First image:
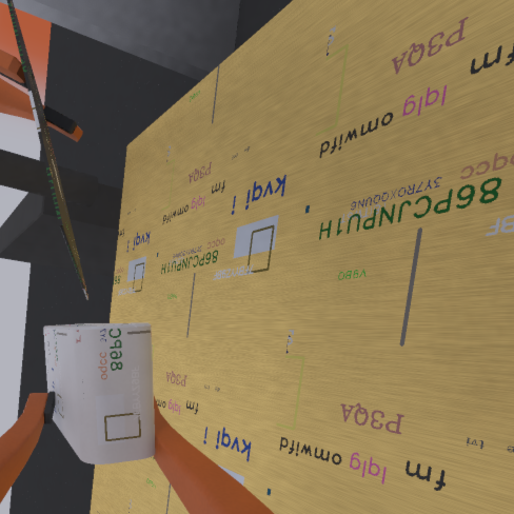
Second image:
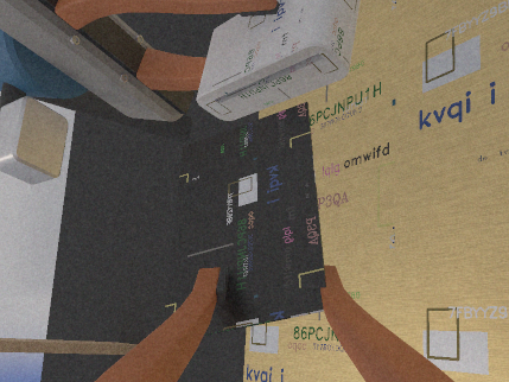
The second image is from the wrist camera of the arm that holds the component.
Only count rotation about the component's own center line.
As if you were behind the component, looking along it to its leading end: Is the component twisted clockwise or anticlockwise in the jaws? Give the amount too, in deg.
Anticlockwise, 23.2°
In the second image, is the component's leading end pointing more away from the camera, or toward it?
Away
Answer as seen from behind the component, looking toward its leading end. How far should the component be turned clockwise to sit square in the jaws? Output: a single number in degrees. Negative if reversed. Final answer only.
+23.2
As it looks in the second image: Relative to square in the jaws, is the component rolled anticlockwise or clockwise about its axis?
Anticlockwise
